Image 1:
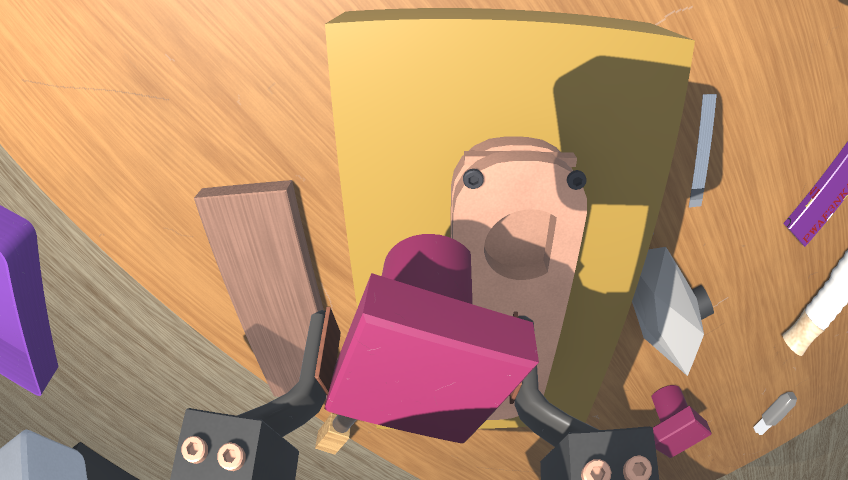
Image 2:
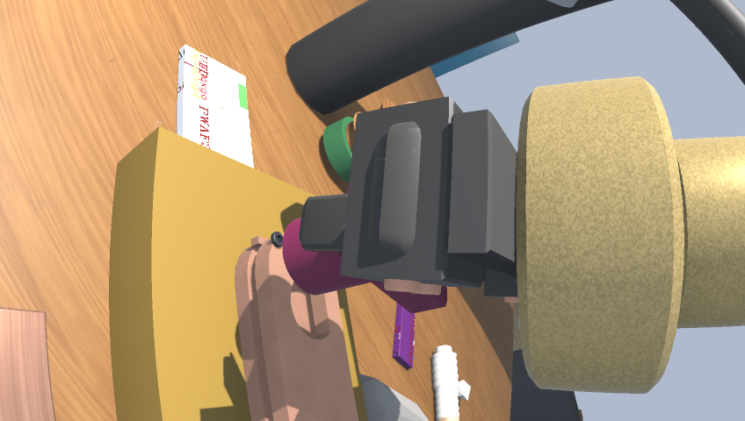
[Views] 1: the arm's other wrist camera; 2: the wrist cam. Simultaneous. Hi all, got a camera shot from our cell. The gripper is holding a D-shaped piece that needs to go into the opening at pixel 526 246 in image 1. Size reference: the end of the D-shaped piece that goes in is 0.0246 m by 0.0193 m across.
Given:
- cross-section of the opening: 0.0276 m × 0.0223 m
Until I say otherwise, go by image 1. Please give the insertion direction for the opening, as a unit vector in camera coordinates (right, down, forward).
[0.01, -0.57, 0.82]
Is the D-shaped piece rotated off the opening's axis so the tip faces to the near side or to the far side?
near side
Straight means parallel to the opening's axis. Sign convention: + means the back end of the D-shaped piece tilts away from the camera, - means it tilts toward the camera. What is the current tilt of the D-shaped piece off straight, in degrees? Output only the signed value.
+2.1
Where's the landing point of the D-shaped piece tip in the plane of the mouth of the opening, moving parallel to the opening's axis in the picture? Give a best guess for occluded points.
(430,222)
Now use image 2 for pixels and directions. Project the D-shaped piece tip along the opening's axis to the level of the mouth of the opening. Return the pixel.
(256,274)
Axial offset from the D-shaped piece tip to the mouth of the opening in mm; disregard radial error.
23 mm
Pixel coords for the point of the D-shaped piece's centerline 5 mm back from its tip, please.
(319,253)
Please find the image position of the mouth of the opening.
(313,305)
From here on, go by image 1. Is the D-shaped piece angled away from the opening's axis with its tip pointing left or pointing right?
right
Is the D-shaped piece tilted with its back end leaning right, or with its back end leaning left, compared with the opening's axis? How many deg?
2.8° left
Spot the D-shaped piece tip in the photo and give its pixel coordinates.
(430,269)
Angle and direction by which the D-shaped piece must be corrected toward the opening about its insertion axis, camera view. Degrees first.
21.5° counterclockwise
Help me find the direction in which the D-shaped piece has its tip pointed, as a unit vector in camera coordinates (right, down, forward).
[0.05, -0.60, 0.80]
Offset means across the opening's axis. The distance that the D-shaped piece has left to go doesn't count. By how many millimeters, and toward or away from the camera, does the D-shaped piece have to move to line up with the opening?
15 mm away from the camera.
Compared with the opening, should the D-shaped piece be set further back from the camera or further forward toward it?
Further back
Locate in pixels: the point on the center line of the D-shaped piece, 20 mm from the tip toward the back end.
(426,324)
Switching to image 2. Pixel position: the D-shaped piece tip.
(307,257)
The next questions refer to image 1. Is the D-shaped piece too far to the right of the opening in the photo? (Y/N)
N
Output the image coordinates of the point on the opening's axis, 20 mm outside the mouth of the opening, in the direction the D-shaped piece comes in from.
(538,286)
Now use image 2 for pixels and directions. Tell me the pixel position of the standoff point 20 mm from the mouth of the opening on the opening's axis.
(355,294)
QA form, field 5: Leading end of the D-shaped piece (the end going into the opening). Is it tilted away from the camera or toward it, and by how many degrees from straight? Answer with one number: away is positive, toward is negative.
3.0°
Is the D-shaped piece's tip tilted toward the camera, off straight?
No.
